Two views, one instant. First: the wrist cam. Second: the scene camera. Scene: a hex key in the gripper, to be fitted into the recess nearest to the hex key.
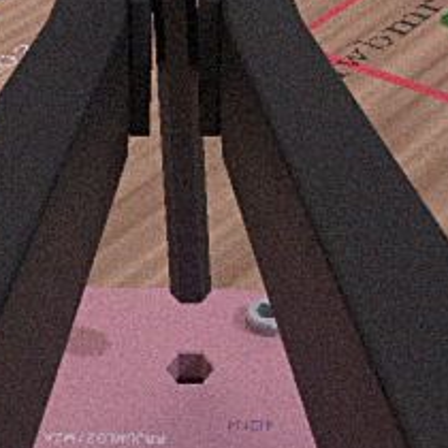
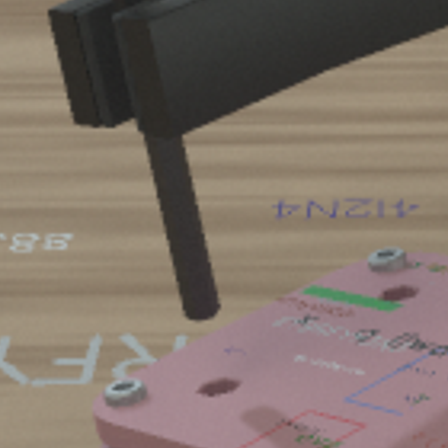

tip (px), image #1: (190, 294)
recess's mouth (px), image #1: (189, 366)
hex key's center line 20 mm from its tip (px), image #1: (181, 118)
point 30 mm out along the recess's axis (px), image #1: (190, 117)
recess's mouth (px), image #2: (219, 386)
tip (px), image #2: (203, 314)
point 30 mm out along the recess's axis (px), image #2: (170, 143)
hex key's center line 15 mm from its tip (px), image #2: (176, 196)
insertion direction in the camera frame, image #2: [0.16, 0.95, 0.26]
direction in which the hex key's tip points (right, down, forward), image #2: [0.17, 0.93, 0.34]
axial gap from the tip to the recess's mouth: 9.1 mm
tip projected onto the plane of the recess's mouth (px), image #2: (217, 387)
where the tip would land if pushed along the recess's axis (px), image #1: (190, 366)
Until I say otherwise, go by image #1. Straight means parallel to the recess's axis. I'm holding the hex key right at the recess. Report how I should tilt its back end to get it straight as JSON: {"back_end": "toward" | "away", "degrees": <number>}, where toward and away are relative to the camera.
{"back_end": "toward", "degrees": 4}
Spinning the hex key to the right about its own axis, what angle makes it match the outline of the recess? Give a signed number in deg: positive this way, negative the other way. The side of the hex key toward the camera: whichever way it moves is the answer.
-1
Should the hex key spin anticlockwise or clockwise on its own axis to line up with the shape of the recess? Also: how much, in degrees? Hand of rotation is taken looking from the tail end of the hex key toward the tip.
1° clockwise
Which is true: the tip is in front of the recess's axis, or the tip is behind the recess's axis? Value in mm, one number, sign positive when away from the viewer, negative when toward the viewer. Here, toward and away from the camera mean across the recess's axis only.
0.1
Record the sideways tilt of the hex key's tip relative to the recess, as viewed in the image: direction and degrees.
Right, 3°
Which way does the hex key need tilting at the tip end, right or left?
Left
